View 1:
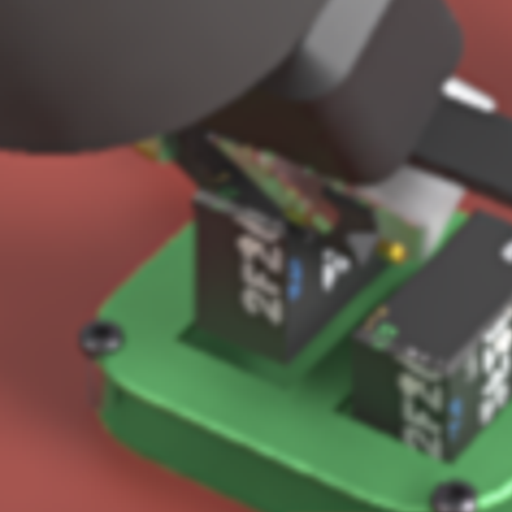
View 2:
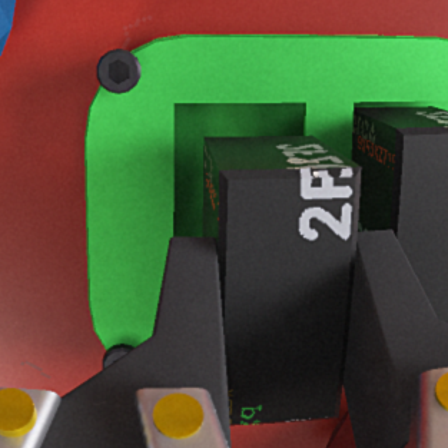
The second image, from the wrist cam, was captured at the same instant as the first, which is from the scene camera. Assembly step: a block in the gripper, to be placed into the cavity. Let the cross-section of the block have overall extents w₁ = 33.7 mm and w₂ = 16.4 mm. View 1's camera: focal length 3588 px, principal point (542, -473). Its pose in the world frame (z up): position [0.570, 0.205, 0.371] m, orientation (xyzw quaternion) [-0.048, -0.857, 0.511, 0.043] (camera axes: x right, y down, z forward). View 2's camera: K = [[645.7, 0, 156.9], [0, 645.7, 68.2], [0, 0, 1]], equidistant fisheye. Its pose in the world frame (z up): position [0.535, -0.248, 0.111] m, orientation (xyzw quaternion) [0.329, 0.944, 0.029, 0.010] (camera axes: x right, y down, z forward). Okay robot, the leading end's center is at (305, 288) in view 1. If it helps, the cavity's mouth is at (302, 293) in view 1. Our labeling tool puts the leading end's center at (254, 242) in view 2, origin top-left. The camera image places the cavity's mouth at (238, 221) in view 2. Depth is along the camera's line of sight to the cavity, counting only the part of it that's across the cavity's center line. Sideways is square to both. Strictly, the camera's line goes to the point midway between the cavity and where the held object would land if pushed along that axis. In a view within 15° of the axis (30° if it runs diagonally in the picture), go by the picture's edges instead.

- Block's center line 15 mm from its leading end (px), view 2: (271, 277)
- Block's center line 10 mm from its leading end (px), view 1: (305, 235)
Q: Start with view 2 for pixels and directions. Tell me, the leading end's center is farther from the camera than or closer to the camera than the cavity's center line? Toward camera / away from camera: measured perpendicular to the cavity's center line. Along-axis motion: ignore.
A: Farther
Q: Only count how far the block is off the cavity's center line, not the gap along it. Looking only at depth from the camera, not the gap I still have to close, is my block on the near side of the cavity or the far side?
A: It's on the far side.
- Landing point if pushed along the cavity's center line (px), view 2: (251, 235)
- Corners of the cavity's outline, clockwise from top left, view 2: (173, 103), (306, 102), (295, 325), (172, 329)
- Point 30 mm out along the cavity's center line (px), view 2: (270, 296)
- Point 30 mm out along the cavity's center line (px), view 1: (301, 134)
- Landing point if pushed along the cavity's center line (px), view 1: (305, 307)
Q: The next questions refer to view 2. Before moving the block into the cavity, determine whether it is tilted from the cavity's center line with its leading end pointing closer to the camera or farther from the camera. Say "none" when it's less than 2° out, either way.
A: none
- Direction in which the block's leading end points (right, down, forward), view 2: [0.00, -0.05, 1.00]
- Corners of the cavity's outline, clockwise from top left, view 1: (172, 339), (317, 202), (428, 249), (287, 391)
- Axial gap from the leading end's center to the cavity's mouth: 3.7 mm
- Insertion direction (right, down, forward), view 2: [0.00, -0.06, 1.00]
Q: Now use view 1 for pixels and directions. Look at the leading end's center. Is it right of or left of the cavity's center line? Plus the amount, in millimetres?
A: 0.4 mm right
